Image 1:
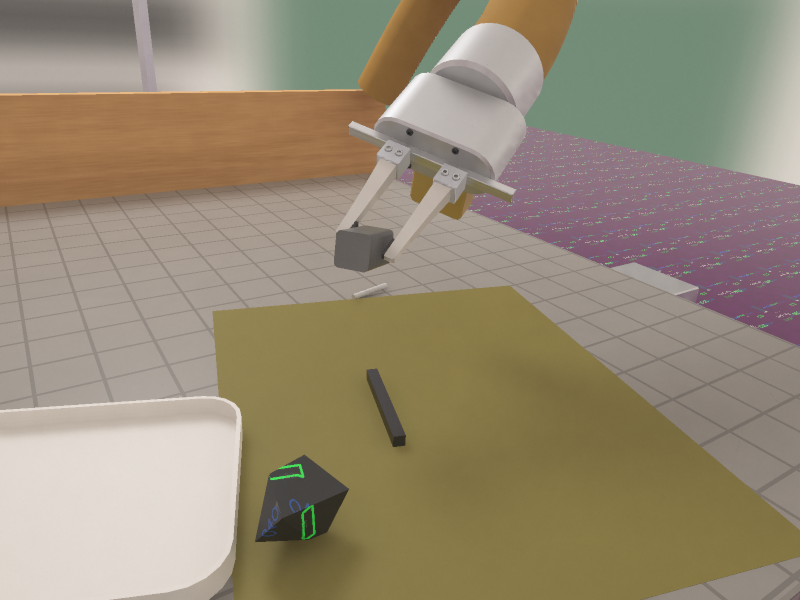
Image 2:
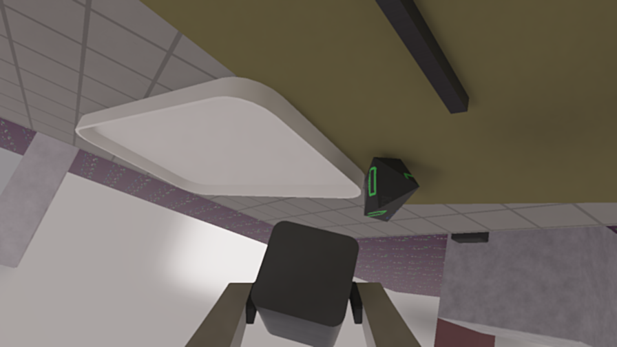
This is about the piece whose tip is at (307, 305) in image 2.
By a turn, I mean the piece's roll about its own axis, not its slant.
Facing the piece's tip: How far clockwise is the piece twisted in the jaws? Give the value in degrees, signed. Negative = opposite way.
-15

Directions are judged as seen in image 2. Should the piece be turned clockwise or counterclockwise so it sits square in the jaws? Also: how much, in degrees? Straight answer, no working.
Counterclockwise, 15°

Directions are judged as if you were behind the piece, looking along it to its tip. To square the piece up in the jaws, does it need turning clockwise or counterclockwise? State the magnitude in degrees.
Counterclockwise, 15°
